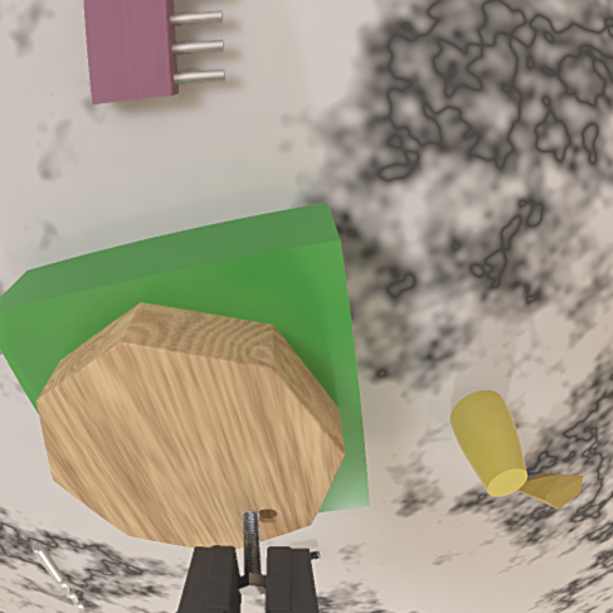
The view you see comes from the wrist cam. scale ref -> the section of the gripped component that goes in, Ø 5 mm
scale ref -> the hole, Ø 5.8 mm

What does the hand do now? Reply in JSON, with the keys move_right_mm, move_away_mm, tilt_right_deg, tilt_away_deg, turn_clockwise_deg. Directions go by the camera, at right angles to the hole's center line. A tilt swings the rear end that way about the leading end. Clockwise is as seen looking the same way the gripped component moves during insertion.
{"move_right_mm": 5.0, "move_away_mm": 0.8, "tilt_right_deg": -4, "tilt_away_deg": -1, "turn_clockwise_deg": 0}
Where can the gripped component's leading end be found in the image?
x=251, y=514
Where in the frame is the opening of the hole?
x=267, y=516
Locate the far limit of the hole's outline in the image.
x=267, y=521
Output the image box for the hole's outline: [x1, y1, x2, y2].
[258, 510, 277, 521]
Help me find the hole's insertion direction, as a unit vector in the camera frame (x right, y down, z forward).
[0.04, -0.55, 0.84]
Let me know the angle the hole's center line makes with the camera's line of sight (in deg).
56
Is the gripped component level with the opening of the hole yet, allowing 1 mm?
Yes
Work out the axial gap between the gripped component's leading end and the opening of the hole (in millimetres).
0.3
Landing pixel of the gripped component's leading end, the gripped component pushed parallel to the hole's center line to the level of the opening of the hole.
x=251, y=513
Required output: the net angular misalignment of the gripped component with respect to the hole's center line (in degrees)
4
